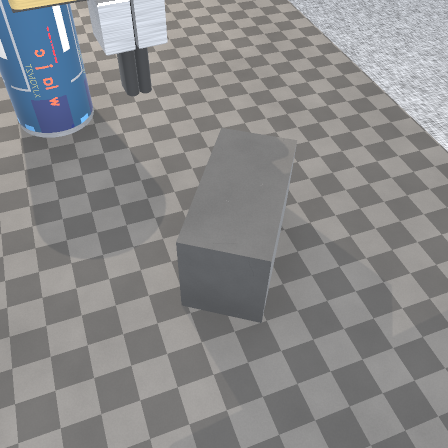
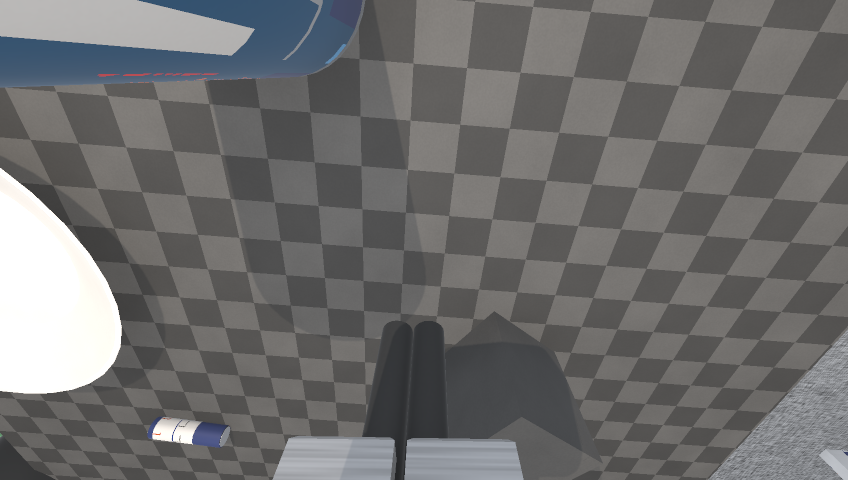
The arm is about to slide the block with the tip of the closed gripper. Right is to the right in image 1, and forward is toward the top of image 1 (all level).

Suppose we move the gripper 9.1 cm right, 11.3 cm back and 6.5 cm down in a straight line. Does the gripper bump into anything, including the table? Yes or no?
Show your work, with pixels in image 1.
Path of the gripper's tip: (136, 87) to (269, 277)
Height above the table: 7.5 cm to 1.0 cm
After 7.3 cm, a finger hits the block at (211, 154).
Answer: Yes
